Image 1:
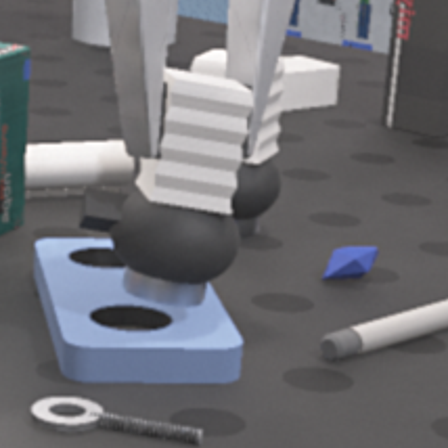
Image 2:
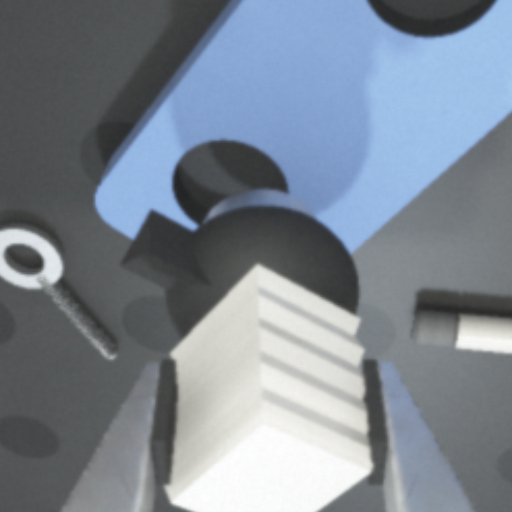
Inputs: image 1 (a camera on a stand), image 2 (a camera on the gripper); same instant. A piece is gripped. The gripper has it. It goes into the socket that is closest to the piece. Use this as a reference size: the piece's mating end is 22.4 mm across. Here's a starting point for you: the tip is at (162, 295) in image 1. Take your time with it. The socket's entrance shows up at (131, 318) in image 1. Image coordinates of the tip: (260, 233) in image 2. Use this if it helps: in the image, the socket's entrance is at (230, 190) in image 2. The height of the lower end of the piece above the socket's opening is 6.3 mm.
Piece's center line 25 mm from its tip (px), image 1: (180, 204)
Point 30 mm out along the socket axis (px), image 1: (137, 209)
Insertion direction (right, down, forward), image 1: [-0.05, 0.94, 0.33]
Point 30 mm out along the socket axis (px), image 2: (202, 296)
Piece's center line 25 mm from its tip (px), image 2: (263, 328)
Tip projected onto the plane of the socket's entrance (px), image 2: (264, 213)
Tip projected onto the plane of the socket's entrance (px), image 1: (160, 318)
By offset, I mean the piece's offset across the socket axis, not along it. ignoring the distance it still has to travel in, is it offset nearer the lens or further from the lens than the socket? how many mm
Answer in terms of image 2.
further from the lens, 3.3 mm
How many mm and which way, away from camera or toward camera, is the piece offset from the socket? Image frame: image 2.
3.3 mm away from the camera.
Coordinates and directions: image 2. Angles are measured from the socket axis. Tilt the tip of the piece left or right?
Right
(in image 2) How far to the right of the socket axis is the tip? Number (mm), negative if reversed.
7.4
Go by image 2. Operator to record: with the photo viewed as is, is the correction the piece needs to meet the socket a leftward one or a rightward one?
Leftward
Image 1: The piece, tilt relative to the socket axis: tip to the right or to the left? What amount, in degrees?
7 degrees left
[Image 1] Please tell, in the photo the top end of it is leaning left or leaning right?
right
